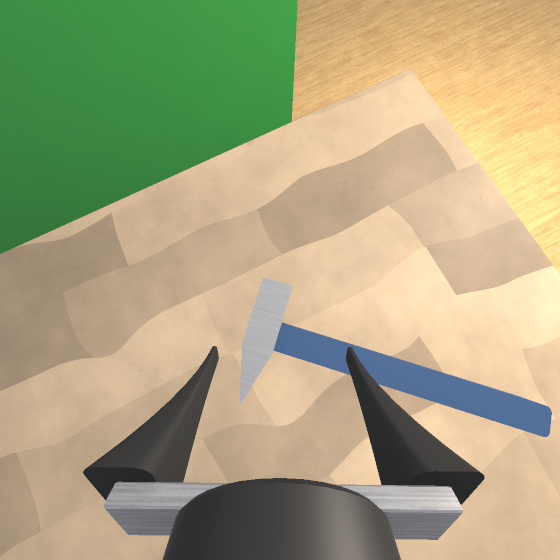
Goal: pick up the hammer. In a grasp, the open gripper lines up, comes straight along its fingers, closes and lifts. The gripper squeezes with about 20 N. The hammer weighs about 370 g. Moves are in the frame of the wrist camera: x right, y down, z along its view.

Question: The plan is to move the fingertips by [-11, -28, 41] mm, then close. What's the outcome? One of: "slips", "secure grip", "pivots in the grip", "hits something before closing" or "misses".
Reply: secure grip
